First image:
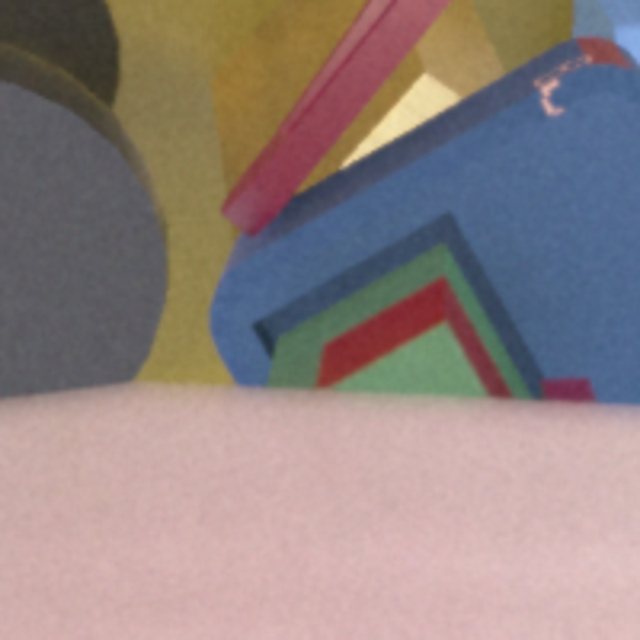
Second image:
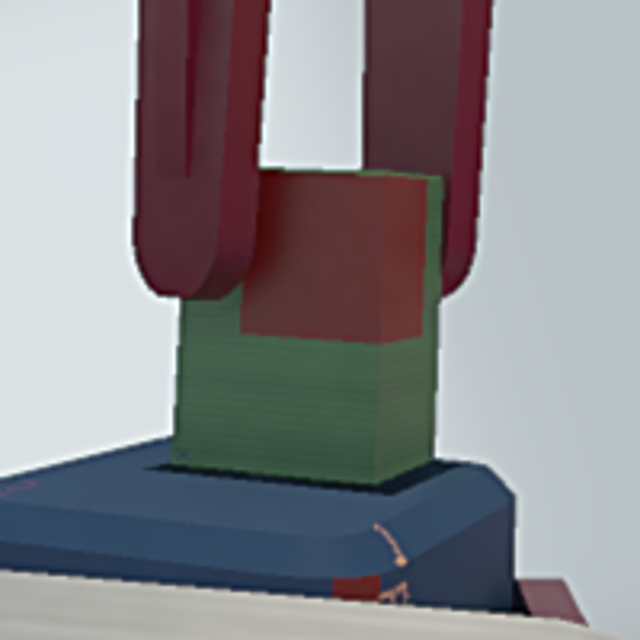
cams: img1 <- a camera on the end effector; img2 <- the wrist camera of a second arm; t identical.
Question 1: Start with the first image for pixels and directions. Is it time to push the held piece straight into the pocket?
Yes. It's lined up and straight, so push it straight in.

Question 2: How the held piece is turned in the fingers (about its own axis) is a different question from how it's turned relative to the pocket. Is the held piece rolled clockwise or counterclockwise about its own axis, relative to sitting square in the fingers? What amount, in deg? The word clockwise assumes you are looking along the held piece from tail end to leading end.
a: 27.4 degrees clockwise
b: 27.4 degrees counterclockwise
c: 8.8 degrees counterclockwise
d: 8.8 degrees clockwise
b
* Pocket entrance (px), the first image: (407, 368)
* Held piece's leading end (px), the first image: (408, 371)
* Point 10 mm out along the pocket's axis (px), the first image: (405, 414)
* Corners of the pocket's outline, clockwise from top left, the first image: (250, 324), (450, 210), (564, 411), (364, 526)
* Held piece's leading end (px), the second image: (306, 464)
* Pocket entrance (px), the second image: (309, 466)
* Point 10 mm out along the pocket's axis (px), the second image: (316, 321)
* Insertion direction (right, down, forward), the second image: [-0.05, 0.99, -0.13]
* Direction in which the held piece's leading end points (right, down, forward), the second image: [-0.05, 0.99, -0.13]
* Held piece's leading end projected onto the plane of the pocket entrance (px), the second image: (306, 466)
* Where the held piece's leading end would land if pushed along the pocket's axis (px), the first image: (408, 370)
